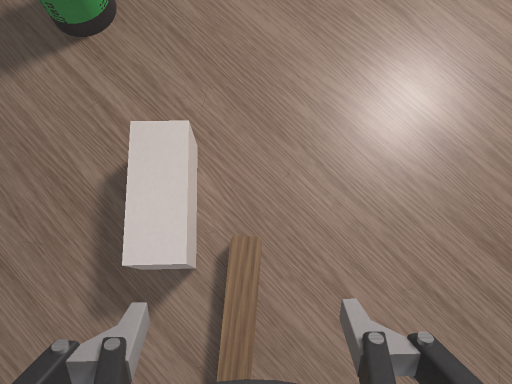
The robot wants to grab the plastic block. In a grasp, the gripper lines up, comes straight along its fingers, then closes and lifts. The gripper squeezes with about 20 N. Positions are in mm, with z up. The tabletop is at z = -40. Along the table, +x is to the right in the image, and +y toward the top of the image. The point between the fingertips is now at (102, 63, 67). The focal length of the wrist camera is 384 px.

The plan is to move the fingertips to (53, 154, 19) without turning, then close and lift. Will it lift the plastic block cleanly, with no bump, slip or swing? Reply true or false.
false

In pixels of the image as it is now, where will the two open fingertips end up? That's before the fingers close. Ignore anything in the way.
(89, 128) and (218, 128)

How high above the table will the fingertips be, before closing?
59 mm

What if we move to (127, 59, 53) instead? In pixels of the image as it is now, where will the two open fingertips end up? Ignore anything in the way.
(223, 321) and (397, 318)

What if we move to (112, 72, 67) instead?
(179, 287) and (367, 284)

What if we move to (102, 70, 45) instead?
(162, 292) and (326, 289)

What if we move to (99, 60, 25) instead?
(164, 315) and (312, 312)

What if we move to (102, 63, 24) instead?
(171, 307) and (318, 305)

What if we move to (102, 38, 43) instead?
(158, 377) and (329, 373)

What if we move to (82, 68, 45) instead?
(112, 299) and (278, 296)

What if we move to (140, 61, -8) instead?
(252, 309) and (376, 307)
